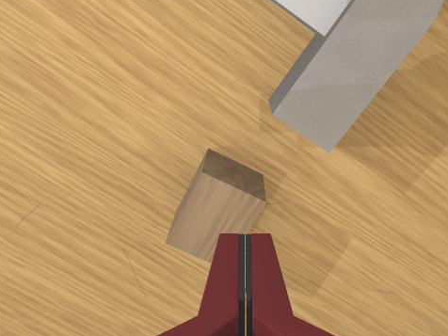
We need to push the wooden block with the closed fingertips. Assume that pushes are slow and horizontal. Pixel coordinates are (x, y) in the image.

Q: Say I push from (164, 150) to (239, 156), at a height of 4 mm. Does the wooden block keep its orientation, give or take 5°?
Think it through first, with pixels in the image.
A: In the image, it goes mostly right.
The center of mass is at (217, 206). Projected to the push's height, it's at (218, 196).
The push's line passes above the center of mass.
Pushing right, above the center of mass, turns it clockwise.
Answer: No
